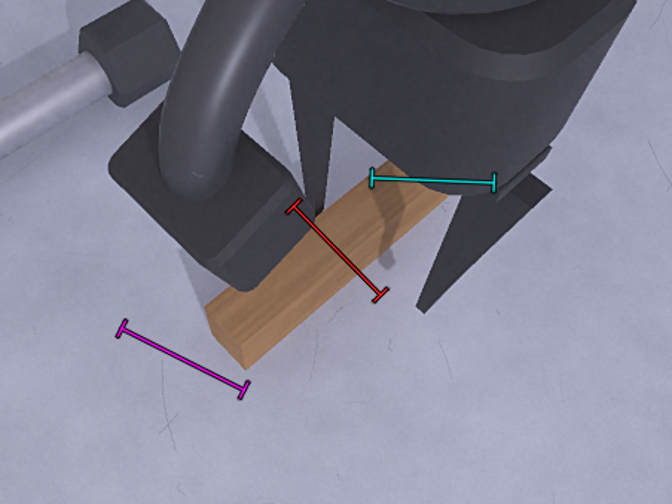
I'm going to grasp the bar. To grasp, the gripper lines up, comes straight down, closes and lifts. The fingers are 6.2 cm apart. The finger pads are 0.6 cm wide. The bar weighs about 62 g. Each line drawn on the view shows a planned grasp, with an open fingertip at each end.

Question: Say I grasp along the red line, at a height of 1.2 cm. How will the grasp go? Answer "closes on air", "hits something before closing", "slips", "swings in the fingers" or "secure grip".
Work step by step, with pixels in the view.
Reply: Open fingertips: (293, 206) and (380, 295)
Way in: clear.
The fingers overlap it by 2.0 cm from their tips.
Width at the pads: 2.3 cm
Once gripped, the pads press on it head-on.
Weight: about 62 g
Center of mass: (338, 246), 0.1 cm horizontally from the middle of where it's gripped
The pads can hold that.
Answer: secure grip
